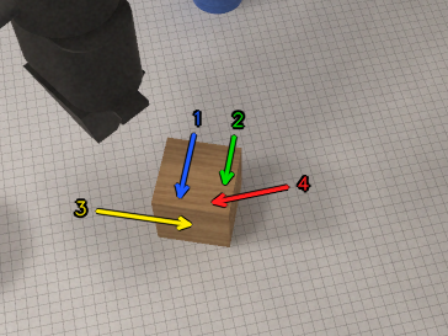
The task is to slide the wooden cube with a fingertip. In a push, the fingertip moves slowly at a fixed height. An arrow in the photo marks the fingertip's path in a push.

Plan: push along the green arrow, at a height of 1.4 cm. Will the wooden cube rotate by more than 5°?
Yes.
